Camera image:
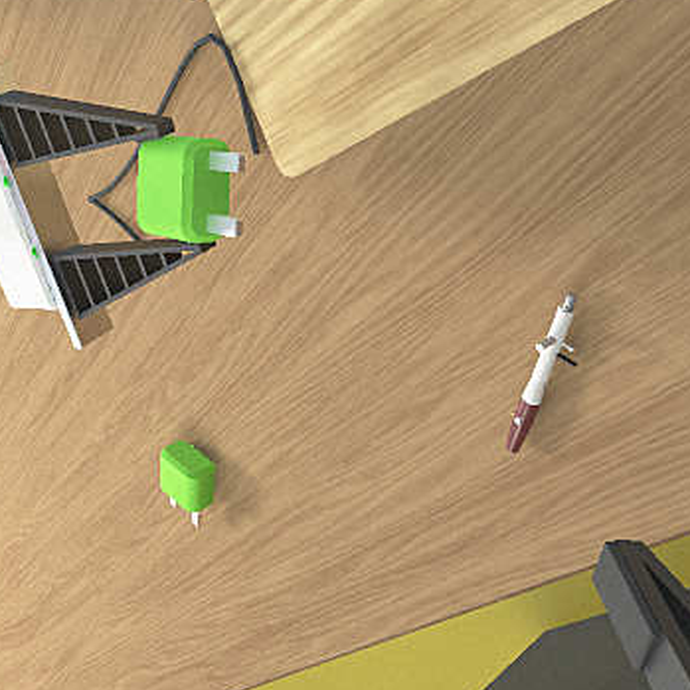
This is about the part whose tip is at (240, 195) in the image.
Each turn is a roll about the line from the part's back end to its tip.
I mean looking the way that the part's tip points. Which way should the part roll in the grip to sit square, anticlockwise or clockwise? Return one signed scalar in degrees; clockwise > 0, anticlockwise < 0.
20
